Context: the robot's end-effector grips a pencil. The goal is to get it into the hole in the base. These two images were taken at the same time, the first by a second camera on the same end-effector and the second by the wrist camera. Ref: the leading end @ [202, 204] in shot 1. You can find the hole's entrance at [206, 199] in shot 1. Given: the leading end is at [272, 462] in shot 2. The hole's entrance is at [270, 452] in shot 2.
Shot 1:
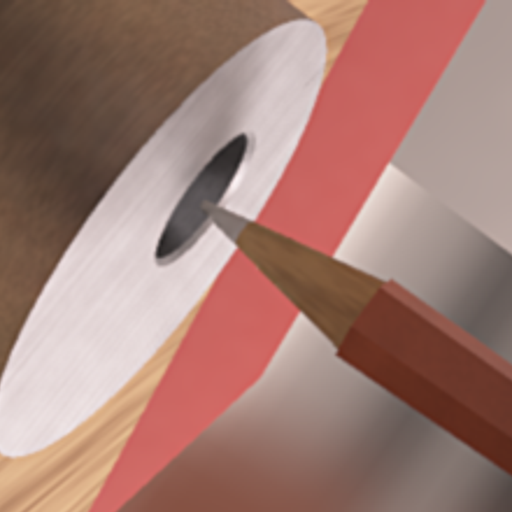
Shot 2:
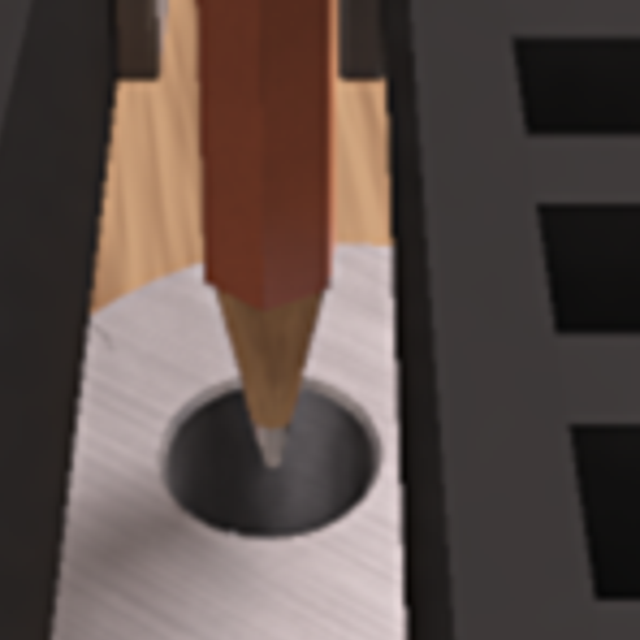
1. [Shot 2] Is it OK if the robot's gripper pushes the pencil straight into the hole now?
Yes. It's lined up and straight, so push it straight in.
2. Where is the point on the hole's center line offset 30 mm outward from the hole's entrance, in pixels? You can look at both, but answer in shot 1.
[465, 381]
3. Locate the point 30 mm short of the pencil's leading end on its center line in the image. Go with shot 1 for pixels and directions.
[463, 386]
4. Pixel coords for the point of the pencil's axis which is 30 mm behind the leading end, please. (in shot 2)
[268, 117]
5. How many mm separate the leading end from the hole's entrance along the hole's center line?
0.2 mm
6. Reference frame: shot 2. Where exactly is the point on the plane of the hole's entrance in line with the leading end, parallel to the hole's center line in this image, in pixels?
[272, 464]
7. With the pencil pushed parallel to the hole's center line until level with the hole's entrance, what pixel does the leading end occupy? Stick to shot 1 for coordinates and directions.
[201, 203]
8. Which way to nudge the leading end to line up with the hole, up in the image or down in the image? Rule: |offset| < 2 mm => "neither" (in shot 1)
neither
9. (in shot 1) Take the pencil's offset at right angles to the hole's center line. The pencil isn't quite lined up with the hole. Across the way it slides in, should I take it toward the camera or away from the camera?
away
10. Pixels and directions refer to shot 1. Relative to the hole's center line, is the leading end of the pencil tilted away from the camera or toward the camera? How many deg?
0°
